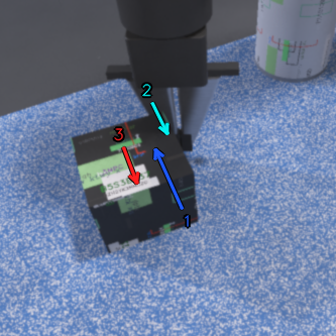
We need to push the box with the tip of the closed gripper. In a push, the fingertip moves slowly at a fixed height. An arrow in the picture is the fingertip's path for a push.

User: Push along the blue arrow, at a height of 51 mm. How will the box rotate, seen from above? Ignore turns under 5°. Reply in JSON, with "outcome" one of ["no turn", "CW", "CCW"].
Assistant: {"outcome": "CCW"}
